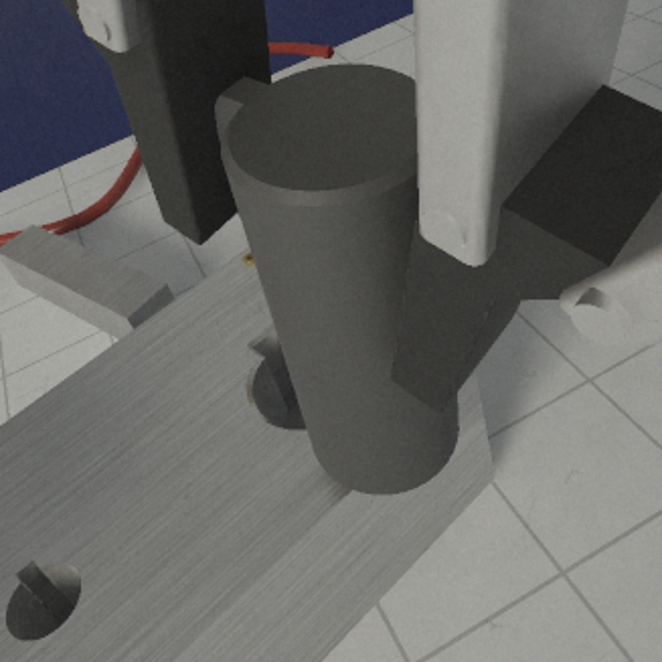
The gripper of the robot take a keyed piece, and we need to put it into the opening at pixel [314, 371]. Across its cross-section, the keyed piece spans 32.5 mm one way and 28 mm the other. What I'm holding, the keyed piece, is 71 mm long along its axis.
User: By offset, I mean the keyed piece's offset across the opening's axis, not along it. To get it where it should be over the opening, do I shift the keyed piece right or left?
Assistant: left

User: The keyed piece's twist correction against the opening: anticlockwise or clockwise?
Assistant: The twist correction is clockwise.

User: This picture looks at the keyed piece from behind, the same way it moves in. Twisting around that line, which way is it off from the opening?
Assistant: Counterclockwise.

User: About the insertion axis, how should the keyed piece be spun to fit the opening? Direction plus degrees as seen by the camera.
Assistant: CW 8°

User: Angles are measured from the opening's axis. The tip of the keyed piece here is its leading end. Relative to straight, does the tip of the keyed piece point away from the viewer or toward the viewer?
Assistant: away

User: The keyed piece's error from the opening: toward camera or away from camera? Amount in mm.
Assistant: Toward camera, 22.1 mm.

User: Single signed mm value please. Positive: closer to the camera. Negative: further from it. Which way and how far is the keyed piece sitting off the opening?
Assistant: 22.1

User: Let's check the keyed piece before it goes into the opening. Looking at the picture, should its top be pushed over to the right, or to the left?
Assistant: Left

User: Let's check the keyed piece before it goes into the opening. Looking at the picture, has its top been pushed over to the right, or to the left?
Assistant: Right

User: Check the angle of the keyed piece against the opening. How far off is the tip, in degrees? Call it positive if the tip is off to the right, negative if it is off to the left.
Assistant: -4°
